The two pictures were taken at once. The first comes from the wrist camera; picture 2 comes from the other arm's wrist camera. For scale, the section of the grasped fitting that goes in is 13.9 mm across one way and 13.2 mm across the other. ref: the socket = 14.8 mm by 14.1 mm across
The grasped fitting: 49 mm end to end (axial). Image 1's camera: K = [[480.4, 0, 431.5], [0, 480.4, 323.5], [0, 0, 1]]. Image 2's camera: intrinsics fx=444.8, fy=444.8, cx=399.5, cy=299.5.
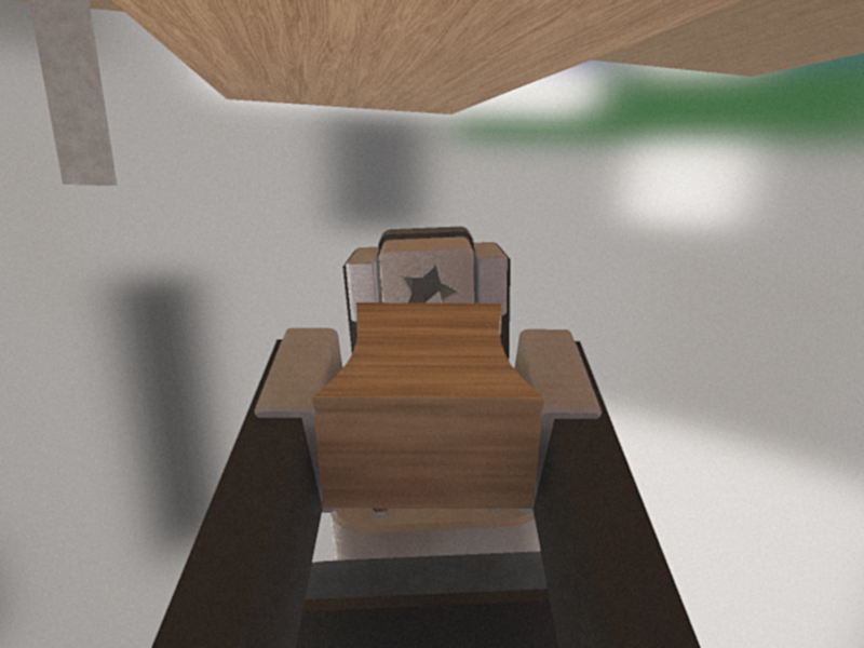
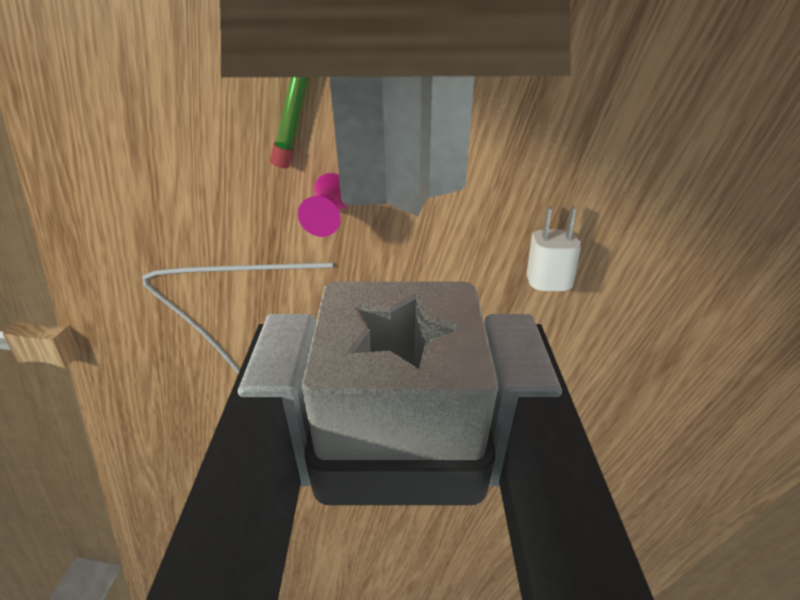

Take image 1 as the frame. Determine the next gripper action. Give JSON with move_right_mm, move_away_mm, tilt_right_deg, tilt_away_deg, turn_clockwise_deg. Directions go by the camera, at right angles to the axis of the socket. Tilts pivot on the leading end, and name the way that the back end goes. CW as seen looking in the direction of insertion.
{"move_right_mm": 0.0, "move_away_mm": 0.1, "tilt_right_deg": 1, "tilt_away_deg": 0, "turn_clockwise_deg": -3}

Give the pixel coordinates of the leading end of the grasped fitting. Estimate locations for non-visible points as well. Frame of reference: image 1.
(428, 319)

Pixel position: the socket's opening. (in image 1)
(428, 293)

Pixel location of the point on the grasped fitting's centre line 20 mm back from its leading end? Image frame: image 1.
(428, 358)

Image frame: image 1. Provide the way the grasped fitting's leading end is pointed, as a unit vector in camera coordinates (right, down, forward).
[0.00, -0.36, 0.93]

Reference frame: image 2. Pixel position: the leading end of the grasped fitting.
(399, 189)

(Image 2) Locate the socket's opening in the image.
(400, 327)

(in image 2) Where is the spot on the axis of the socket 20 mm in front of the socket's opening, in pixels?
(400, 193)

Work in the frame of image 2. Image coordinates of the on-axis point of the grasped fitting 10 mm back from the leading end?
(398, 94)

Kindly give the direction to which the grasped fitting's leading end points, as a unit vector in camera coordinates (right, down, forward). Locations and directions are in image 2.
[0.01, 0.79, 0.61]

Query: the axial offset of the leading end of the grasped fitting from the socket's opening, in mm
20 mm

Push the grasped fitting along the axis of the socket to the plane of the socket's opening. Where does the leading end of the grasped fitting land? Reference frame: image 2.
(399, 327)

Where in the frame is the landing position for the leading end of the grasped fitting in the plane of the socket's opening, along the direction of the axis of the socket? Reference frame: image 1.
(427, 292)
